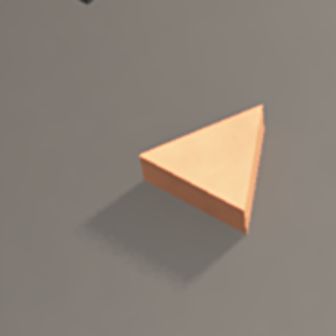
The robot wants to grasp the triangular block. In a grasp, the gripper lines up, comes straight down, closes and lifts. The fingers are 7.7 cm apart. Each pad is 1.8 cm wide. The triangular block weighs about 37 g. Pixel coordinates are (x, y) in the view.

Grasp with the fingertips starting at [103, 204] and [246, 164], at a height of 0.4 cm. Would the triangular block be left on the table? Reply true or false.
true
